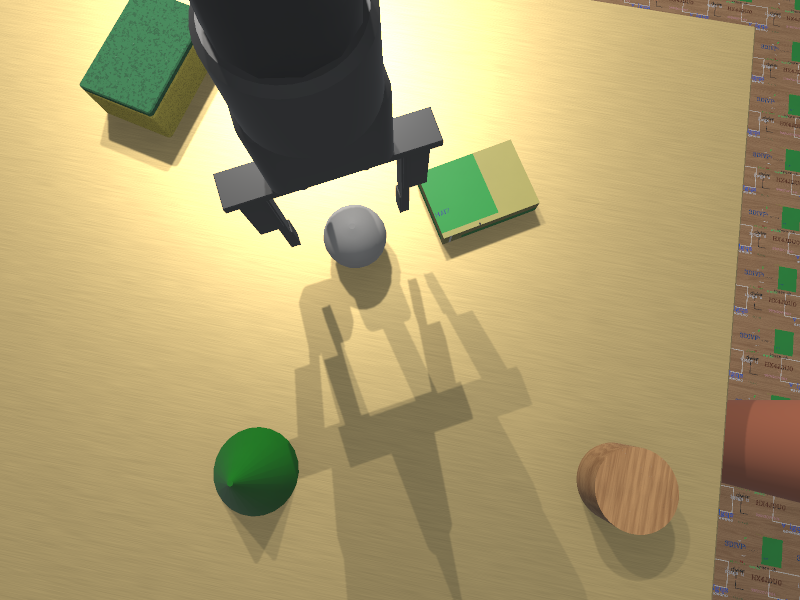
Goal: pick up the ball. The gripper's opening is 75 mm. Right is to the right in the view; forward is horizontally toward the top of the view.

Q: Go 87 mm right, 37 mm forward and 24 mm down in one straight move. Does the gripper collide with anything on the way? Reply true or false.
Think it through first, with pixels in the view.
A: Path of the gripper's tip: [348, 222] to [463, 188]
Height above the table: 54 mm to 30 mm
After 31 mm, a finger hits the ball at [340, 231].
Answer: true
